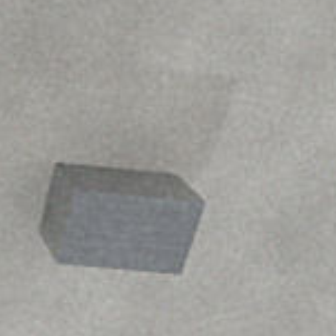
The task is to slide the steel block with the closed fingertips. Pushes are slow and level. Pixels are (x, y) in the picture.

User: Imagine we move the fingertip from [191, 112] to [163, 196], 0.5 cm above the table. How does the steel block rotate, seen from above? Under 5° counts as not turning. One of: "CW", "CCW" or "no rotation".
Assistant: CW
